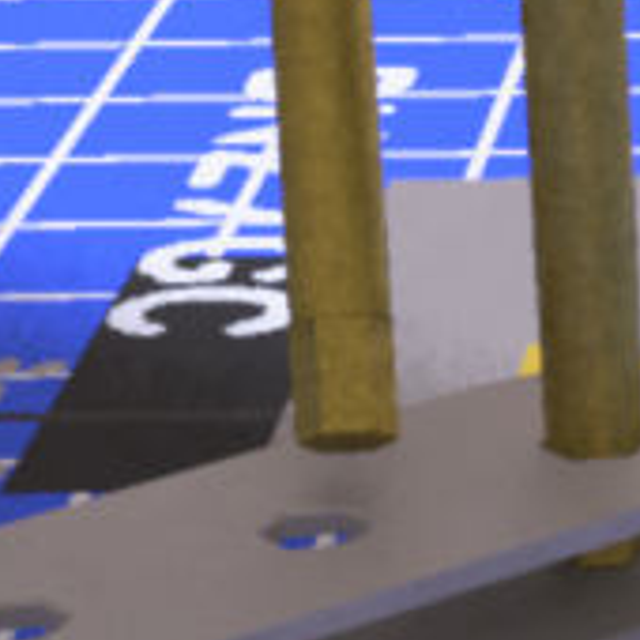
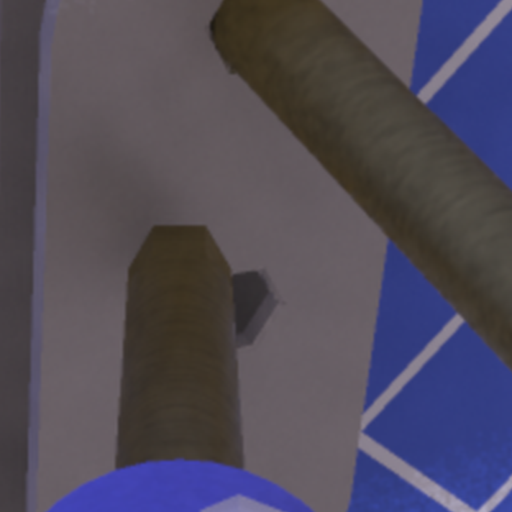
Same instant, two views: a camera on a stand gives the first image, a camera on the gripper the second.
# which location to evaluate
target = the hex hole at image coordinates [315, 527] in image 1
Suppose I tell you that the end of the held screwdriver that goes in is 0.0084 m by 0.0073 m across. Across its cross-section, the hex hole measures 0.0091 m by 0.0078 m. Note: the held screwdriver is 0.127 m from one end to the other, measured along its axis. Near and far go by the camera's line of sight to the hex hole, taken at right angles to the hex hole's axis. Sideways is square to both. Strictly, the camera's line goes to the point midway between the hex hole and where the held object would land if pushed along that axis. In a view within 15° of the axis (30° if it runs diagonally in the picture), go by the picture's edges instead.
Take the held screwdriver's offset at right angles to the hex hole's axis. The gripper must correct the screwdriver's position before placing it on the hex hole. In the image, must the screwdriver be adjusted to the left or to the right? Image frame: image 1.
To the left
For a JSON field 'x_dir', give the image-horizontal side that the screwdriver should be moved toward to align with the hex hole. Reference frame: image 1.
left
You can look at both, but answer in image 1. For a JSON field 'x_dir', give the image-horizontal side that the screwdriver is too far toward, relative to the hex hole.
right
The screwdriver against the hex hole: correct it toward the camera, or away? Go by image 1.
toward the camera
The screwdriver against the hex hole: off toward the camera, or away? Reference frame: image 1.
away
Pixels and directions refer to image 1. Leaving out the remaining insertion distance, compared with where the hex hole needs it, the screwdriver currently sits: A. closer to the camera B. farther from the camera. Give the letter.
B
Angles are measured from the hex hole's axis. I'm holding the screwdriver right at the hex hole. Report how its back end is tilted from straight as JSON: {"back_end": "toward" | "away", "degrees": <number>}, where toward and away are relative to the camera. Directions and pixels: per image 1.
{"back_end": "away", "degrees": 31}
